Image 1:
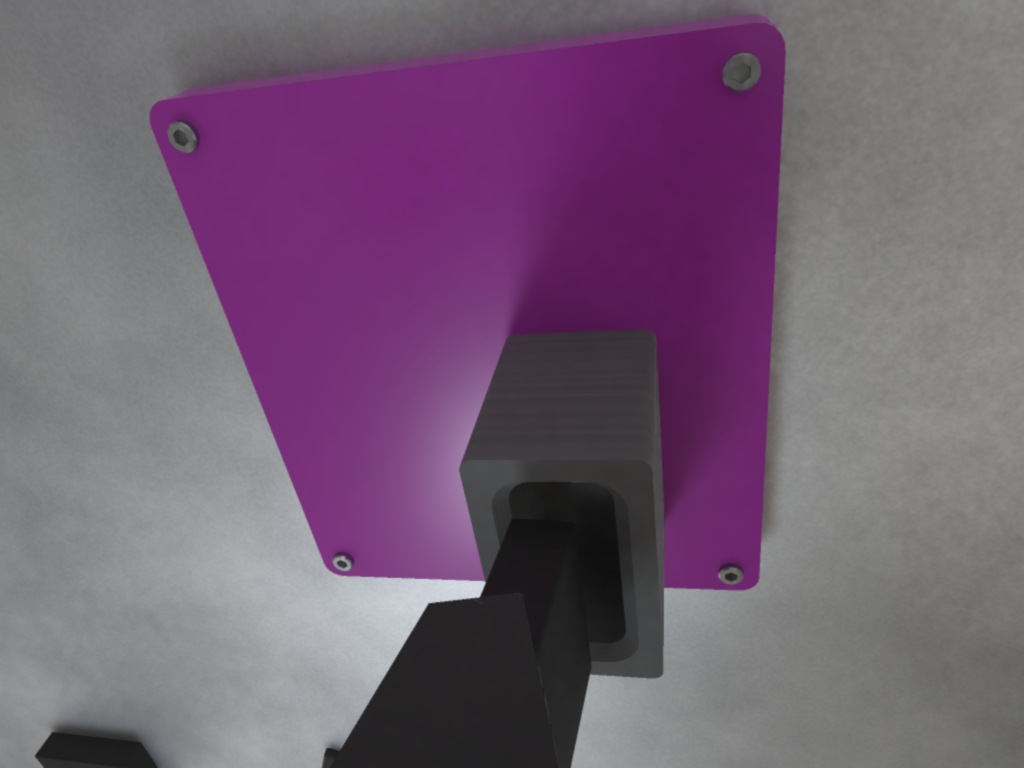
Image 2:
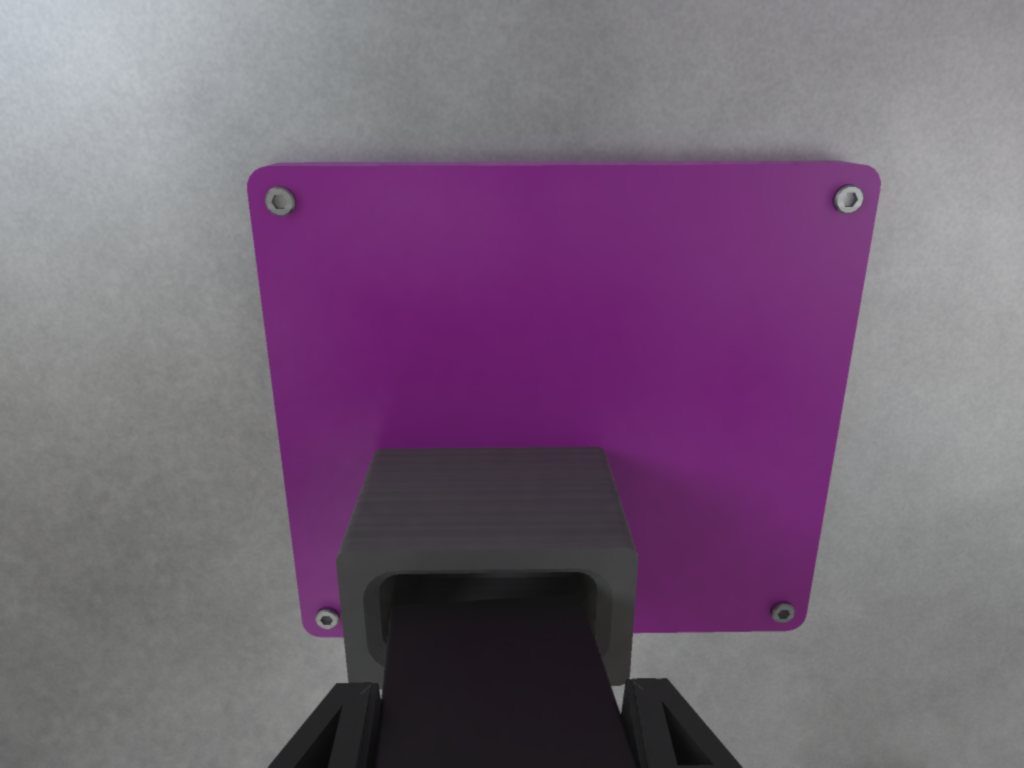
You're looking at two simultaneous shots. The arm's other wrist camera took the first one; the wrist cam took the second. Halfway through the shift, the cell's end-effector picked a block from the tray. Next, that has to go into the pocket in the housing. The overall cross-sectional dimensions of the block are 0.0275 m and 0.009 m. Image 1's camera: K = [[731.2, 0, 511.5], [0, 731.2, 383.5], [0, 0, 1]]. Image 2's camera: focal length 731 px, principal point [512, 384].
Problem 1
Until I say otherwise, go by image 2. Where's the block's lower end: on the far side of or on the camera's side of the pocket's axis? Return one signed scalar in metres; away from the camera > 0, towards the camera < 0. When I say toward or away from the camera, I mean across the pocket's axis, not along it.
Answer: -0.0018
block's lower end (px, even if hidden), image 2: [487, 624]
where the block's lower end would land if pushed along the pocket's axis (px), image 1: [556, 579]
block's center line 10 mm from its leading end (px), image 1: [537, 649]
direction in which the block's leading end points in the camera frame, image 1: [0.26, -0.48, 0.84]
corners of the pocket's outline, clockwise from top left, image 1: [502, 491], [611, 492], [626, 655], [534, 649]
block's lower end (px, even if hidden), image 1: [553, 594]
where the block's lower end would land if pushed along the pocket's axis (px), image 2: [487, 611]
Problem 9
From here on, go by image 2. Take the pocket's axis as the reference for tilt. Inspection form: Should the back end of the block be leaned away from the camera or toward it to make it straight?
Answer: The back end should be leaned 4° away from the camera.
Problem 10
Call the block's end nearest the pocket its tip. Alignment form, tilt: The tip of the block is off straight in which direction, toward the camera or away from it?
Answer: The tip is off straight by 4° away from the camera.
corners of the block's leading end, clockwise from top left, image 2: [394, 606], [577, 595], [575, 641], [397, 653]
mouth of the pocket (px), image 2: [488, 621]
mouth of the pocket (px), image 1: [568, 578]
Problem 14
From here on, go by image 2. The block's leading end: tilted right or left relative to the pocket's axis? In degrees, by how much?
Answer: left, 4°
